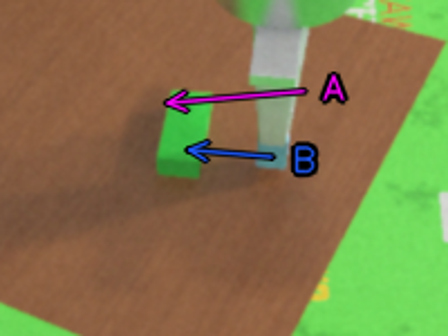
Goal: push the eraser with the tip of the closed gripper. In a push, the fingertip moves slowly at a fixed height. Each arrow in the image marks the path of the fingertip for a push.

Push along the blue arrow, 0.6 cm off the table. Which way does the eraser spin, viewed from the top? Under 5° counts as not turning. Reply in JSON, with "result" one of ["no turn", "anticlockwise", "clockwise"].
{"result": "clockwise"}
